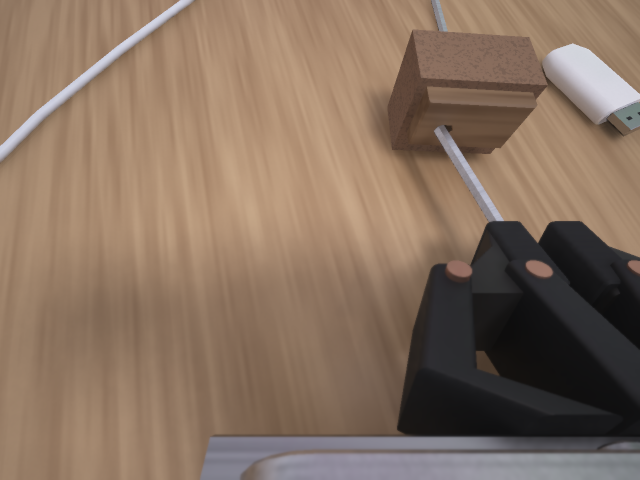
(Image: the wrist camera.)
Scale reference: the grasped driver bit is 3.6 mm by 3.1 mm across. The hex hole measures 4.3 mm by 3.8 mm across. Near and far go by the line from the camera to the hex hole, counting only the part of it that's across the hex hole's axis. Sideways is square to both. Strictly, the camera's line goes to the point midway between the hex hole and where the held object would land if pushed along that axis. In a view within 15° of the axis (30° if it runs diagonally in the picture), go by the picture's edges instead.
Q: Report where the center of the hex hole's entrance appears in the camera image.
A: (445, 130)
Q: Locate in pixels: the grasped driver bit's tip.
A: (438, 128)
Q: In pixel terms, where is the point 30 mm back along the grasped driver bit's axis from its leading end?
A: (491, 213)
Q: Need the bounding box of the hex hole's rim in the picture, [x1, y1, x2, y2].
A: [438, 125, 452, 134]
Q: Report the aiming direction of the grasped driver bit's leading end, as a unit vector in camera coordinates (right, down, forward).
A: [-0.34, -0.88, 0.34]
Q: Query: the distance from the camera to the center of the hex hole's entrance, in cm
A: 11.0 cm
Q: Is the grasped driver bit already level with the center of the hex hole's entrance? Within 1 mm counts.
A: Yes
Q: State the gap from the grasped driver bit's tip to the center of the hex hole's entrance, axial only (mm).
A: 1 mm
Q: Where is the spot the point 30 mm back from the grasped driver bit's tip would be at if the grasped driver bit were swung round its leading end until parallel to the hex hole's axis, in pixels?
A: (455, 217)
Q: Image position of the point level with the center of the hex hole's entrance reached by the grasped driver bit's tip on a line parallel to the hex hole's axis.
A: (438, 126)
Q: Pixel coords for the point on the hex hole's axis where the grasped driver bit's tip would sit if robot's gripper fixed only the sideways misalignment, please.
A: (445, 132)
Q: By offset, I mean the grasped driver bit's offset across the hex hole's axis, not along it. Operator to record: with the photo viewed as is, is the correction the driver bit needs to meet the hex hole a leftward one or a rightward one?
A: Rightward
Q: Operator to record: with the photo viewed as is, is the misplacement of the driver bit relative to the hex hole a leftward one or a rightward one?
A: Leftward
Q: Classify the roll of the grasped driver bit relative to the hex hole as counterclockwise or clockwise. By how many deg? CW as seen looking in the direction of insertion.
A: Unclear from this view: somewhere between 1 degree clockwise and 29 degrees counterclockwise. I'd look again from closer, or from another side.
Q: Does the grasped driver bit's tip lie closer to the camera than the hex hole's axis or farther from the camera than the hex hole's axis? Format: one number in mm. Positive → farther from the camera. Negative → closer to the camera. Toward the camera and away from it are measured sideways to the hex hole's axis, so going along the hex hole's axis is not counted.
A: -2
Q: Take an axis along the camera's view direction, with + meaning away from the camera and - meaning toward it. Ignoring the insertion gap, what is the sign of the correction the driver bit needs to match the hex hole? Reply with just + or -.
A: +
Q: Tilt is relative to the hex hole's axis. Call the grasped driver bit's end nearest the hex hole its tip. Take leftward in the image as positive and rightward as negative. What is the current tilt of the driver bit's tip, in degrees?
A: 17°
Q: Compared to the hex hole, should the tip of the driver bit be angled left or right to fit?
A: Right.
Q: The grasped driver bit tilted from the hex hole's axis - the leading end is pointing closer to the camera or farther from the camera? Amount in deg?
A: Closer, 11 degrees
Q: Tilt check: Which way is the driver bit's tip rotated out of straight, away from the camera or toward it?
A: The tip is rotated 11° toward the camera.
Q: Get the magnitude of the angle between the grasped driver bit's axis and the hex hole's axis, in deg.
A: 20 degrees
